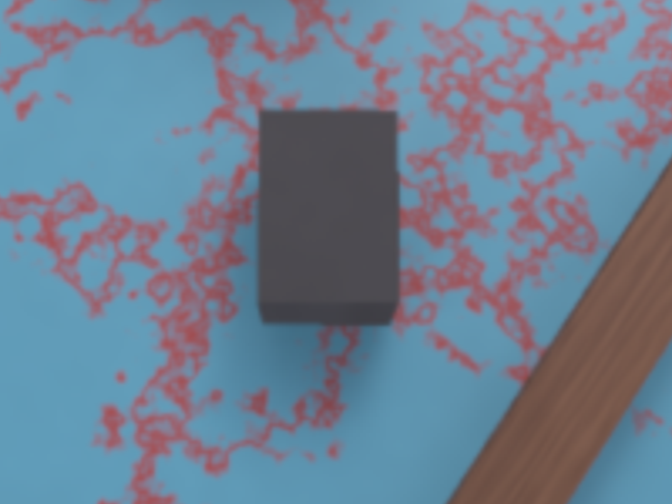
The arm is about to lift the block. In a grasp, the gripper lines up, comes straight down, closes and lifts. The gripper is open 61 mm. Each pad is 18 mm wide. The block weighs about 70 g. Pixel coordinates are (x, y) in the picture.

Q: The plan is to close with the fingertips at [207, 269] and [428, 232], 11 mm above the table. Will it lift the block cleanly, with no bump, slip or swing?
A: Yes.
